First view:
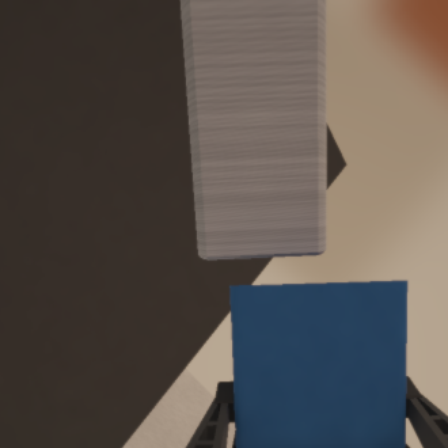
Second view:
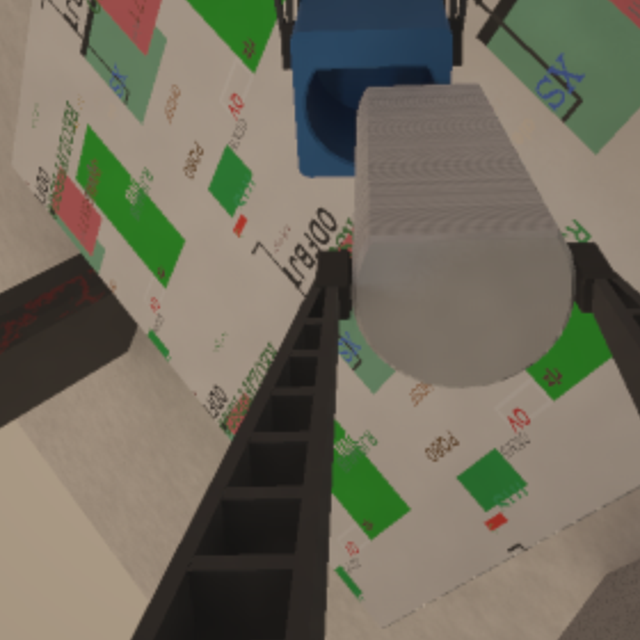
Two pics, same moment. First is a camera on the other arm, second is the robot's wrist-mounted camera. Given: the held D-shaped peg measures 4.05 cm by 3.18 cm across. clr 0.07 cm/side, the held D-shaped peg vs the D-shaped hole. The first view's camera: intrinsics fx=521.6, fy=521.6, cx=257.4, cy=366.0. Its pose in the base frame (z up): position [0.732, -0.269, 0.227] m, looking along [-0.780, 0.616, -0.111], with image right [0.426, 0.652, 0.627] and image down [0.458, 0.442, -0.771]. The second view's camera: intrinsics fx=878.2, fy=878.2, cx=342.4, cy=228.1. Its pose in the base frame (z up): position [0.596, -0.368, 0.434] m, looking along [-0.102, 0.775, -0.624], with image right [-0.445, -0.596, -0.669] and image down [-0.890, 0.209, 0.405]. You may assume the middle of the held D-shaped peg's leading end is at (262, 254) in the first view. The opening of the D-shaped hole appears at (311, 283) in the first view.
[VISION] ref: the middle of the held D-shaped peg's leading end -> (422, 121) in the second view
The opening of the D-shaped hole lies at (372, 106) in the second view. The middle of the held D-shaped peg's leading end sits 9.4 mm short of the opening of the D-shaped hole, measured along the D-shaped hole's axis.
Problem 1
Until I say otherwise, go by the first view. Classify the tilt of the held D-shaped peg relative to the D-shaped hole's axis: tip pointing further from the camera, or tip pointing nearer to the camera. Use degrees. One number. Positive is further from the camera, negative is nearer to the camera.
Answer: 8
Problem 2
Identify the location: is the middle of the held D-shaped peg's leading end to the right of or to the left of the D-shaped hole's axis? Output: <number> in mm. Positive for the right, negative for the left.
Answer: -15.4
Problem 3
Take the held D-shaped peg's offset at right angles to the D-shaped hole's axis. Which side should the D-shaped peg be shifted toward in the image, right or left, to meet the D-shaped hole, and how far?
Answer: Right, 15.4 mm
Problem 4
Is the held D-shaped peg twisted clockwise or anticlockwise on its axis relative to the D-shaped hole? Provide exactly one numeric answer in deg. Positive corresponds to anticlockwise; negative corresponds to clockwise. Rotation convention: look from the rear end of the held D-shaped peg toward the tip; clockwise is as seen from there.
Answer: 1
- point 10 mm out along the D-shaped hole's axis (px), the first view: (310, 251)
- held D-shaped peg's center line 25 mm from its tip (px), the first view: (259, 171)
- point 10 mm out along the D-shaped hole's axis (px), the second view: (372, 118)
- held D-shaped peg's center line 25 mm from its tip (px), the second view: (428, 144)
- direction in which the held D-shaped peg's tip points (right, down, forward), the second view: [0.02, -0.37, 0.93]
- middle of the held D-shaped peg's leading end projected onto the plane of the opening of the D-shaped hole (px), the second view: (421, 109)
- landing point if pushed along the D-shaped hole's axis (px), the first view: (263, 284)
